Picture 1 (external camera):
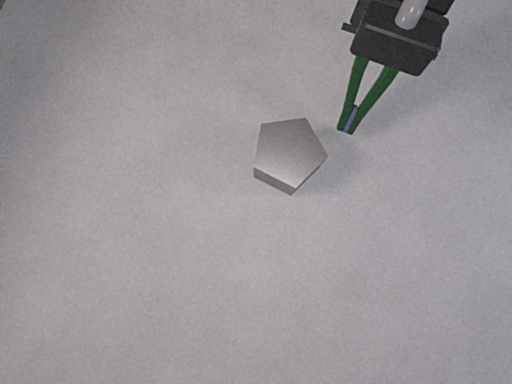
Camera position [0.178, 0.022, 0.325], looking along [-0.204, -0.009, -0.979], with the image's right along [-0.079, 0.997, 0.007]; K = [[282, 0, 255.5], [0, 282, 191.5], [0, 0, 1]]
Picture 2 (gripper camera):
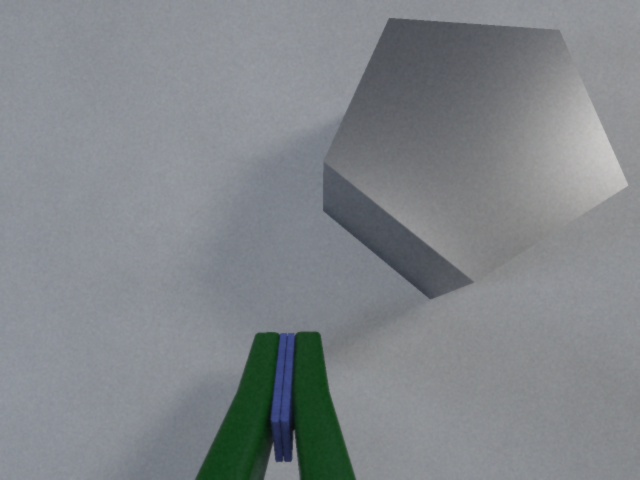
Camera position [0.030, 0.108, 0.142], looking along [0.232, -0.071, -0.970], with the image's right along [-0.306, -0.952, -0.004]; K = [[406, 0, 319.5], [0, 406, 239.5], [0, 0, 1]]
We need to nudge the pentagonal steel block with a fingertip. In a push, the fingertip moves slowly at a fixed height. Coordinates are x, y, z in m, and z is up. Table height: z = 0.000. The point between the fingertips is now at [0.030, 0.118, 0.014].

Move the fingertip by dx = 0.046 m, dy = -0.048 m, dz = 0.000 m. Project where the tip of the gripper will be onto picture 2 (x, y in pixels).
[384, 172]

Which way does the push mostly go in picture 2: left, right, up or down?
up

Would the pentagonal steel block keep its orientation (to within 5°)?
No.
